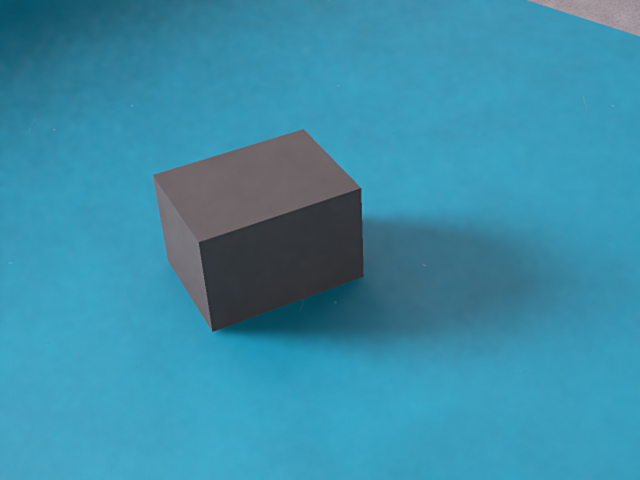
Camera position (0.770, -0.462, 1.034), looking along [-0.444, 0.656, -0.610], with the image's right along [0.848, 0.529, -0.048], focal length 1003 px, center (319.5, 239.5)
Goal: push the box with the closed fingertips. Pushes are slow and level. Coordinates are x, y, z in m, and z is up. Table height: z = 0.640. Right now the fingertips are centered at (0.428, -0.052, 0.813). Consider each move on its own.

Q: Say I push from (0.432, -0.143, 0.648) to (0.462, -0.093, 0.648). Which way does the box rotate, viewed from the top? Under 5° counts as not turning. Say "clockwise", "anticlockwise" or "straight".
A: straight

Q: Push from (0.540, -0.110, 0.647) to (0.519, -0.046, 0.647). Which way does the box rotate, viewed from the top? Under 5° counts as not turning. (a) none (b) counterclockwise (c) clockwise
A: b

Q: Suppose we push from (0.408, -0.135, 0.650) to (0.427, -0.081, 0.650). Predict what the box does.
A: It slides, and turns clockwise by about 15° (seen from above).

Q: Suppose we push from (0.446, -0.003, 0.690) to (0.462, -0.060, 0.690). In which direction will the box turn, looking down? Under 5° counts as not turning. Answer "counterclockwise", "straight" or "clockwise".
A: clockwise

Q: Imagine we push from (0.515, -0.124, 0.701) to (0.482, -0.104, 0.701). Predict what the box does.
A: It slides, and turns clockwise by about 10° (seen from above).
